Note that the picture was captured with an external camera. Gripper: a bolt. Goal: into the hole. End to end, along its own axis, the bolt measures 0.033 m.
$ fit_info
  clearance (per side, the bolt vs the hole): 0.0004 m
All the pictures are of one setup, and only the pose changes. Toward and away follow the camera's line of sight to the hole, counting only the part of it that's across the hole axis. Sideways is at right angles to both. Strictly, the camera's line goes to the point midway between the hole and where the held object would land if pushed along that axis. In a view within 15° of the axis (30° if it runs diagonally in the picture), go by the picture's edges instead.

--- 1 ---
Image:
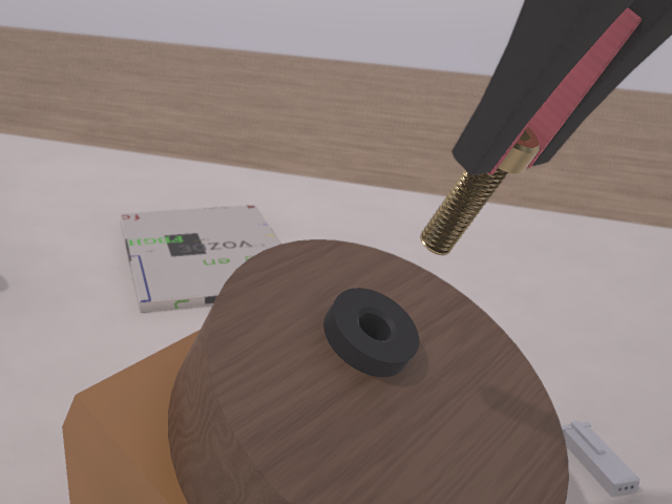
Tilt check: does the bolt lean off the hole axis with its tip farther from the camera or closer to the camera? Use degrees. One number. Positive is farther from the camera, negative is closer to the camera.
0
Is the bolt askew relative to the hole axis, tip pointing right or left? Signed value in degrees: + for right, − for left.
0
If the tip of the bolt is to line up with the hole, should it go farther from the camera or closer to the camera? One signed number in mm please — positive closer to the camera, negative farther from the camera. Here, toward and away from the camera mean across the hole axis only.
0.0
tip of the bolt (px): (434, 243)
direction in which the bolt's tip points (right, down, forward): [-0.43, 0.69, 0.59]
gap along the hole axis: 28.5 mm

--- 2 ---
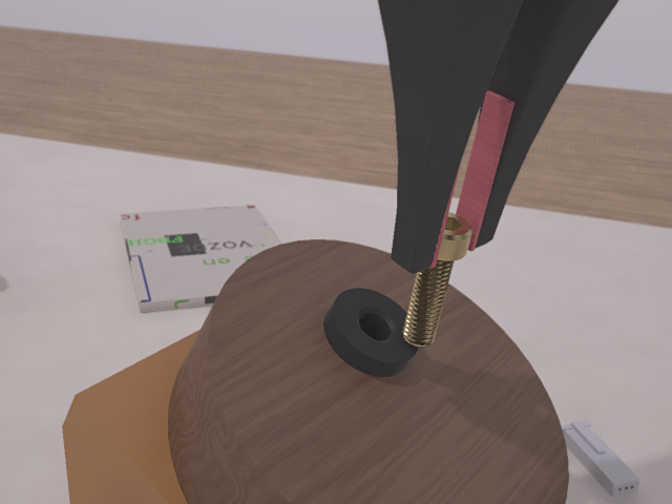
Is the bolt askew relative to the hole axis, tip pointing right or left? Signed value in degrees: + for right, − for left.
19
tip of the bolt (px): (417, 337)
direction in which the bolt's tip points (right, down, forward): [-0.14, 0.84, 0.53]
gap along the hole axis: 2.0 mm

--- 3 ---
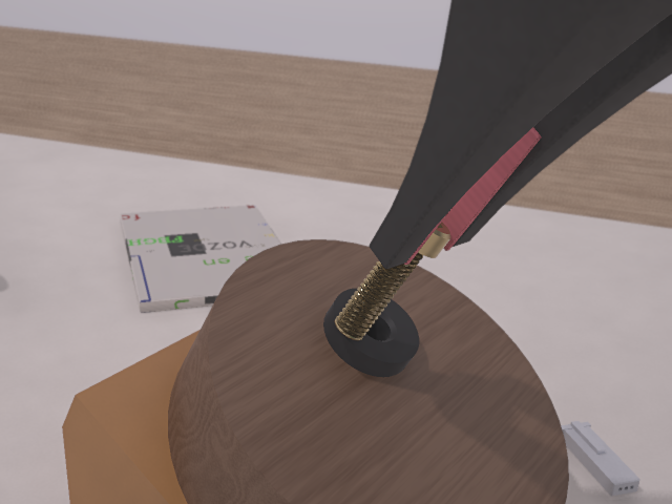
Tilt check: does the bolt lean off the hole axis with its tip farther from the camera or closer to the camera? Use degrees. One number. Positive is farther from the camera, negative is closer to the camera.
-18
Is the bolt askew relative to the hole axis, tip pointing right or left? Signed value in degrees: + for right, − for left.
-2
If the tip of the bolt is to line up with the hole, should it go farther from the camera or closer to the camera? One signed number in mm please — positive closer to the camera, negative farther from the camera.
-11.2
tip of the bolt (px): (347, 330)
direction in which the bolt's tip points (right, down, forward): [-0.55, 0.77, 0.32]
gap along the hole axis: 2.4 mm

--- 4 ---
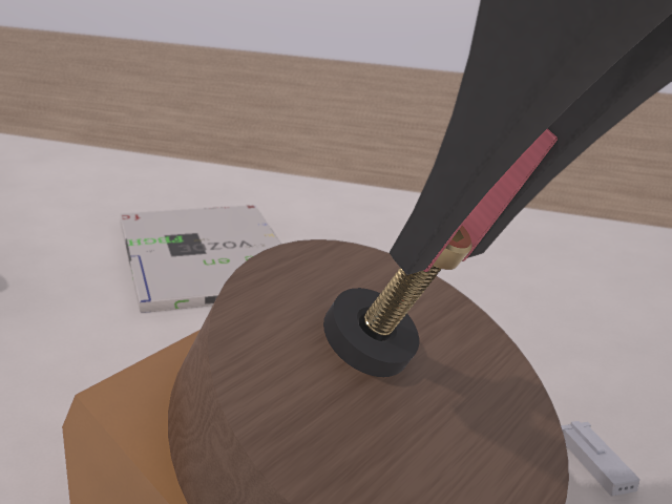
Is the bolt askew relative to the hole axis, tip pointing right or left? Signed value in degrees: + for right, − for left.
-2
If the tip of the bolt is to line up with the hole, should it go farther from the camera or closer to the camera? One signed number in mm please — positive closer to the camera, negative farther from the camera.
-0.4
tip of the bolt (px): (377, 323)
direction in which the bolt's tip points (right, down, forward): [-0.46, 0.67, 0.58]
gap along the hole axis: 0.7 mm

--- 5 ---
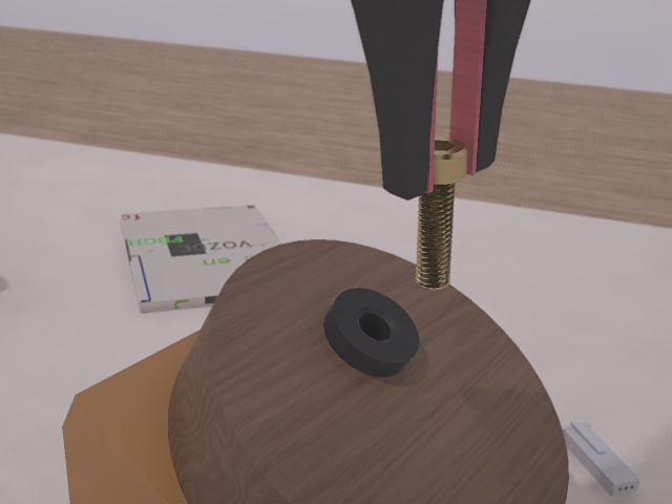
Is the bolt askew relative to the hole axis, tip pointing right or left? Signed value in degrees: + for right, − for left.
29
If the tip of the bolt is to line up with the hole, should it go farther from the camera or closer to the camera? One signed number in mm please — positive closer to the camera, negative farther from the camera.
-2.2
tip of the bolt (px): (432, 282)
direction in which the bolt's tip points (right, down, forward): [0.02, 0.88, 0.47]
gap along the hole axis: 21.2 mm

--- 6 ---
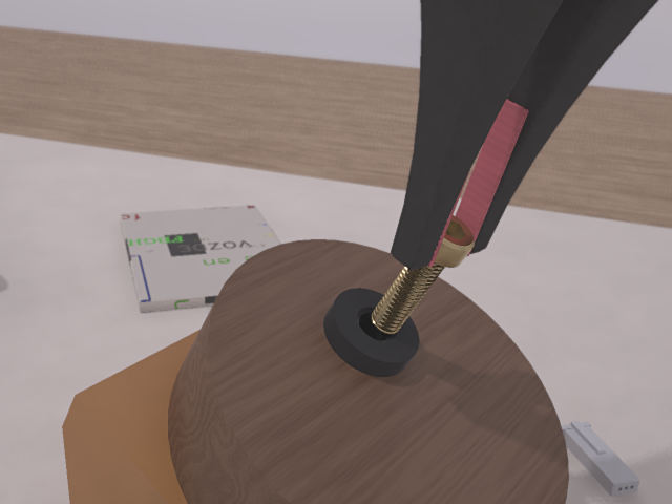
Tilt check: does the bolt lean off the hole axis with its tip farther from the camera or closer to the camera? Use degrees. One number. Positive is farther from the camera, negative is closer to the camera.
0
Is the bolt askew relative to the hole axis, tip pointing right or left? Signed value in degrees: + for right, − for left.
0
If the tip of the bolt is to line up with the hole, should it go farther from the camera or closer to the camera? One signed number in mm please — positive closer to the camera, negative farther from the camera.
2.1
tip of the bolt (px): (384, 322)
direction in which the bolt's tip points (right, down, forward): [-0.43, 0.69, 0.59]
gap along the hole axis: 0.1 mm

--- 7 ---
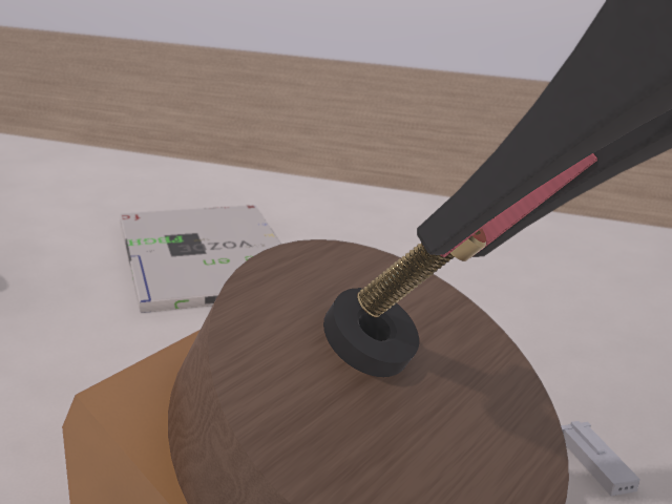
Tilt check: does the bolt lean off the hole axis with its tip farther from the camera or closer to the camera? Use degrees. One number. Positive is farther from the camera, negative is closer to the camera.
-11
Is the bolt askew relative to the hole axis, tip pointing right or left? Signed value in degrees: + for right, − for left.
-15
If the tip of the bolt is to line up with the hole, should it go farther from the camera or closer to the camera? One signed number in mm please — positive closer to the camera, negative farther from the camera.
0.0
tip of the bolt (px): (368, 304)
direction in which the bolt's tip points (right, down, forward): [-0.69, 0.59, 0.43]
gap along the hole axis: 3.3 mm

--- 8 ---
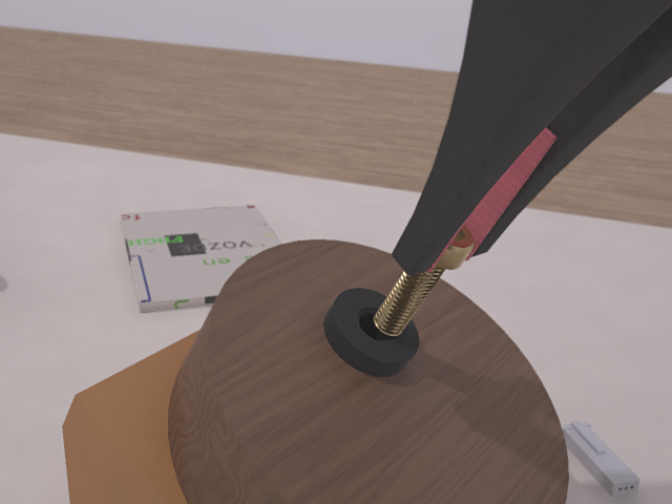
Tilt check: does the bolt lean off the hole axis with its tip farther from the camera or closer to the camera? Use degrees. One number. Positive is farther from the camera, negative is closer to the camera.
1
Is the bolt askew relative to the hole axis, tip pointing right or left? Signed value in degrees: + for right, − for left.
1
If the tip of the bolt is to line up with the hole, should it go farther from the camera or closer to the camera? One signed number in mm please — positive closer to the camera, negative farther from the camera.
1.6
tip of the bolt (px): (387, 324)
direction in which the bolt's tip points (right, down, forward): [-0.40, 0.69, 0.61]
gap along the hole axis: 0.5 mm
